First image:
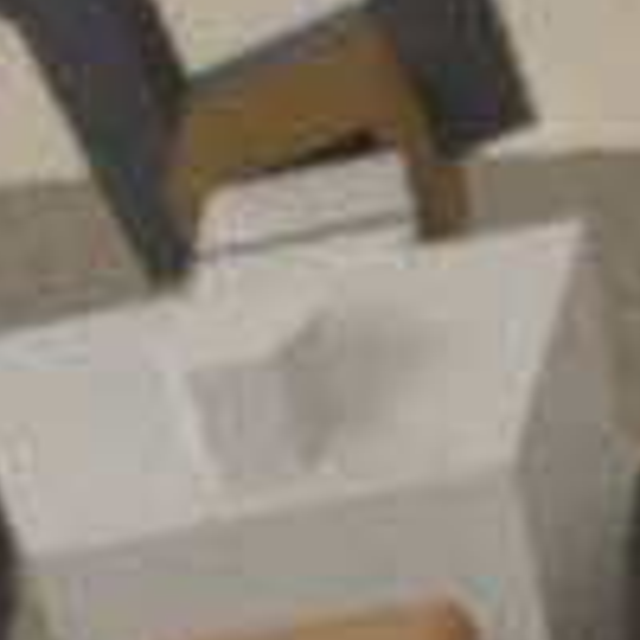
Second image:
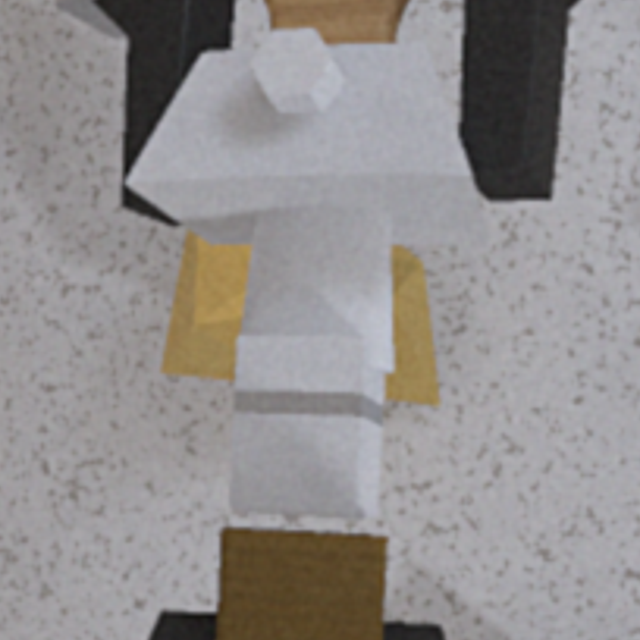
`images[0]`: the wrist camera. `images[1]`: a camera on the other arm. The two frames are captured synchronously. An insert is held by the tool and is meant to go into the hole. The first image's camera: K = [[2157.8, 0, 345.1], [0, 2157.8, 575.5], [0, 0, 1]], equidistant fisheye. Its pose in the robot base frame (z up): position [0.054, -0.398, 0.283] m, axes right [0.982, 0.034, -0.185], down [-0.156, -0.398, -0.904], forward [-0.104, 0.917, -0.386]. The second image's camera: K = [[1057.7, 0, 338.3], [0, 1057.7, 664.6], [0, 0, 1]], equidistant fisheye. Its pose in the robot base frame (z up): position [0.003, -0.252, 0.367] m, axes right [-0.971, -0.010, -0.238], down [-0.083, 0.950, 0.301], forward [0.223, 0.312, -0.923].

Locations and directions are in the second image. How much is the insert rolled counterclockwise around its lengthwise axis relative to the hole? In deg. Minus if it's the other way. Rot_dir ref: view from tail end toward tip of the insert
-13.2
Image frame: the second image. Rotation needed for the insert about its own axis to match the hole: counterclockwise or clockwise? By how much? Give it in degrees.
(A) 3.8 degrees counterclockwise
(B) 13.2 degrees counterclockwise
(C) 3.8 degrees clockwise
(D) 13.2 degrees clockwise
B
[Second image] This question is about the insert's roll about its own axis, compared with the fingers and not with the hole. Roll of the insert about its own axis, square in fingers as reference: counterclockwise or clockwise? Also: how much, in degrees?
counterclockwise, 14.0 degrees
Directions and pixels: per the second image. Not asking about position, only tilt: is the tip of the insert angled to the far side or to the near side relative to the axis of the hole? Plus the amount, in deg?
far side, 1.2 degrees
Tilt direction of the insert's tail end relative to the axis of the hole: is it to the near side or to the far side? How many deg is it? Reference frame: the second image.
near side, 1.2 degrees
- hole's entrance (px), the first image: [325, 243]
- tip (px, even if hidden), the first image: [325, 255]
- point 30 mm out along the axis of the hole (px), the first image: [322, 427]
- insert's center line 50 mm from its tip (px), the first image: [313, 595]
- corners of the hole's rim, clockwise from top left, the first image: [194, 203], [371, 124], [453, 284], [282, 357]
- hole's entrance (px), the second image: [305, 531]
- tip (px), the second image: [305, 515]
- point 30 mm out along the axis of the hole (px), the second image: [317, 297]
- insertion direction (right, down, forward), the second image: [-0.05, 0.99, 0.13]
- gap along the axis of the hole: 2.0 mm
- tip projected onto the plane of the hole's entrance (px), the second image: [305, 531]
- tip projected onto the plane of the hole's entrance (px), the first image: [325, 244]
